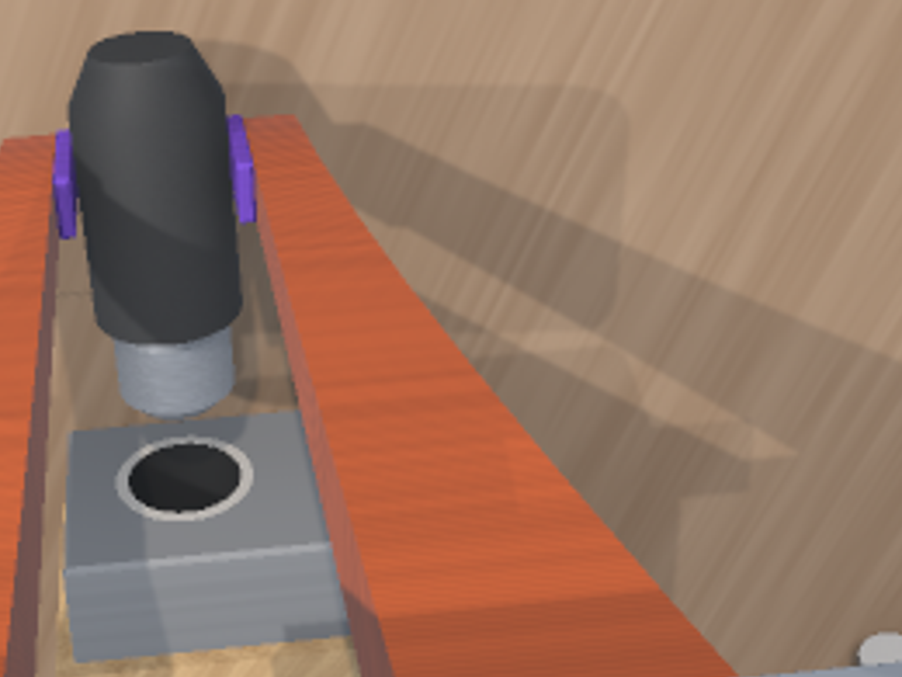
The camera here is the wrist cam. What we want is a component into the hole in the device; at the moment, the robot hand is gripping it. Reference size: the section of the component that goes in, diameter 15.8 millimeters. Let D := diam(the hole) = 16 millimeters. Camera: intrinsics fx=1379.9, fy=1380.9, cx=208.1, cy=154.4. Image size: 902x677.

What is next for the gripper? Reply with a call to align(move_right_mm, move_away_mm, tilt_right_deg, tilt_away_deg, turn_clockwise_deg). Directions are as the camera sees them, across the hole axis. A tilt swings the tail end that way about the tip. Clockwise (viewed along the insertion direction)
align(-0.1, 0.0, 1, -1, 0)
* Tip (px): [178, 397]
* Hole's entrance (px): [184, 477]
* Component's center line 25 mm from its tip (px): [160, 233]
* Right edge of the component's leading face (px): [218, 393]
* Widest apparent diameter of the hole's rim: 113 px
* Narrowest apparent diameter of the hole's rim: 69 px
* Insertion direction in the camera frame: [0.06, 0.91, 0.40]
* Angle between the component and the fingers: 90.7°
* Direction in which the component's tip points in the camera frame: [0.09, 0.92, 0.38]
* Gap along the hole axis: 13.3 mm
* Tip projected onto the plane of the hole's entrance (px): [185, 476]
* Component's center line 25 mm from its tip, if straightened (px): [165, 234]
